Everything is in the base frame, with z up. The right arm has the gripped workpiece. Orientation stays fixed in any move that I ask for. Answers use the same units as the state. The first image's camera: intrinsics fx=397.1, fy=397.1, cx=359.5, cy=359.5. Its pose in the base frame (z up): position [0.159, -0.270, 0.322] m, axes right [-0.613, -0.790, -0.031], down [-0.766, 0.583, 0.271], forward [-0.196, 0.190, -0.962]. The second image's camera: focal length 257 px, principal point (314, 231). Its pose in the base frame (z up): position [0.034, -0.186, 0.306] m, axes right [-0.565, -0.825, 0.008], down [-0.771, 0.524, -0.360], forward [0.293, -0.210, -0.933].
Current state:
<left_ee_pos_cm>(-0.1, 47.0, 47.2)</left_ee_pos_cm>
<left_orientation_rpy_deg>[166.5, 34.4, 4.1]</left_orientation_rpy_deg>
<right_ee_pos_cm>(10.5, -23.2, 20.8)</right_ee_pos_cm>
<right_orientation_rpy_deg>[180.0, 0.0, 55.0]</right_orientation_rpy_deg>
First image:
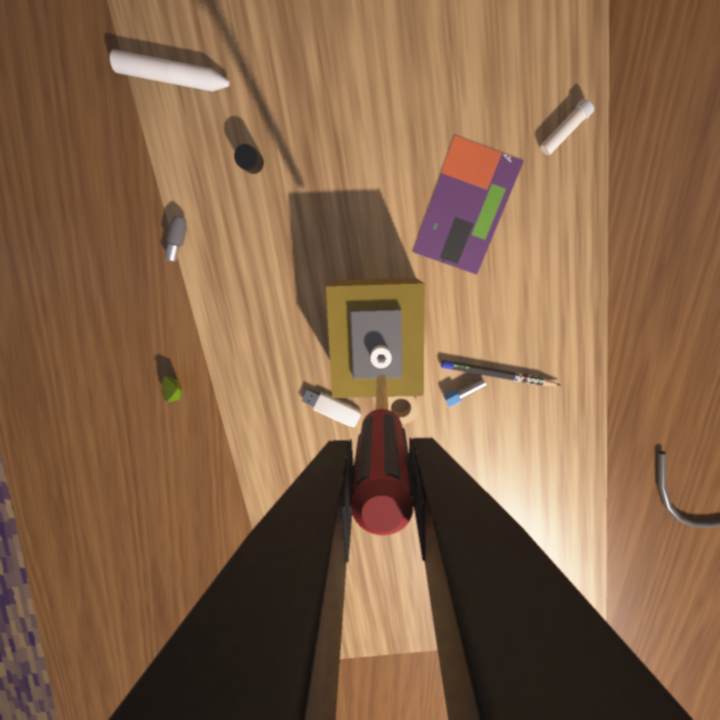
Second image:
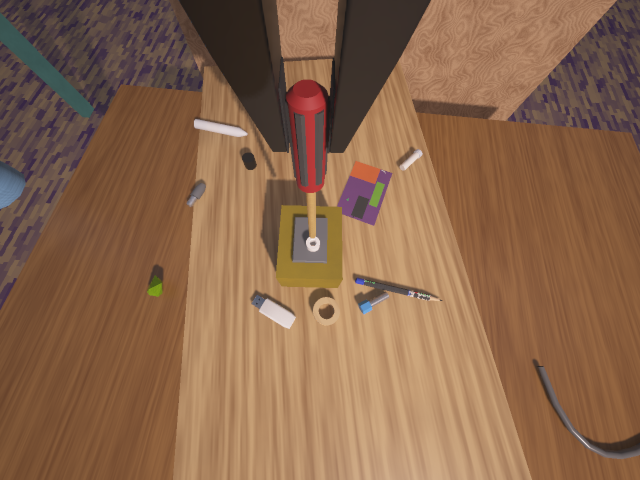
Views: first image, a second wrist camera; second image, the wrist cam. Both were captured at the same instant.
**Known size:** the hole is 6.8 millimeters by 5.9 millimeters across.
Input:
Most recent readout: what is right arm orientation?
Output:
[180.0, 0.0, 55.0]

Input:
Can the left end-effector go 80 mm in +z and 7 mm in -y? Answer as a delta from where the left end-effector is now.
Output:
(0.0, -0.7, 8.0)

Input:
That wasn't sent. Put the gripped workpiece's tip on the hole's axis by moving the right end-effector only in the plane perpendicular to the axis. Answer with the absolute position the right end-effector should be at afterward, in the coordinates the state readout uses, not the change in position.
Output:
(10.8, -23.5, 20.8)
